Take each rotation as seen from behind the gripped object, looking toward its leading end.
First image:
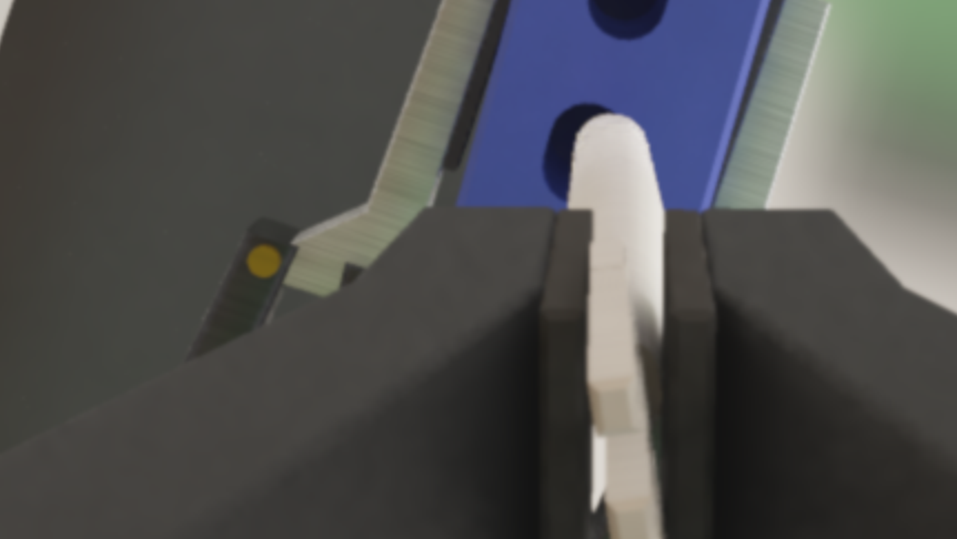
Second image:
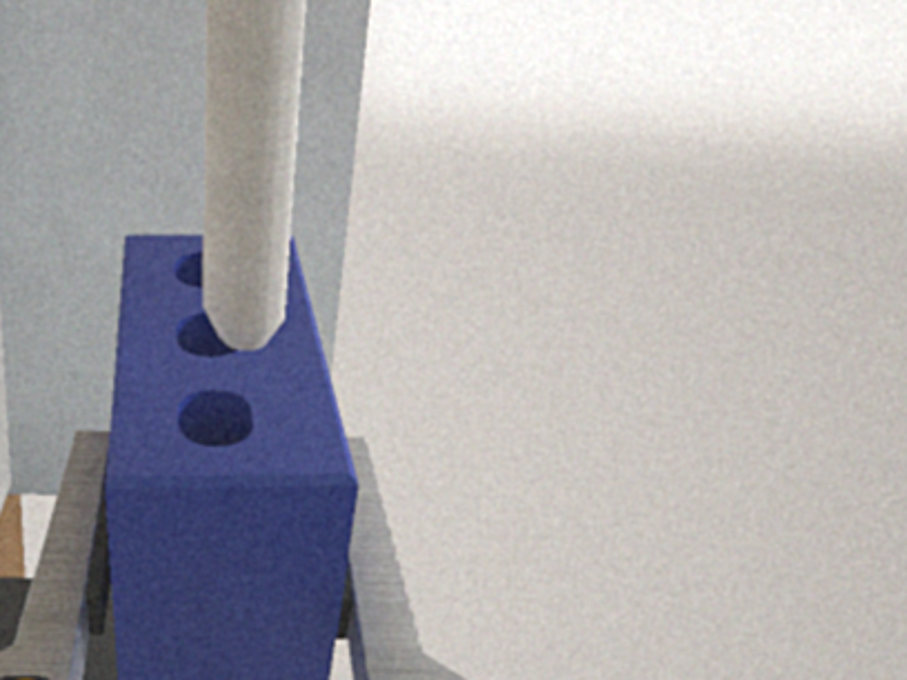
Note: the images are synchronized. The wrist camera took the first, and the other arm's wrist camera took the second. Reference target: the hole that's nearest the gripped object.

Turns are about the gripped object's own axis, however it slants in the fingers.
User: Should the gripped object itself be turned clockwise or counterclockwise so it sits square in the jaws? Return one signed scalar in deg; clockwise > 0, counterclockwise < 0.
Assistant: +8
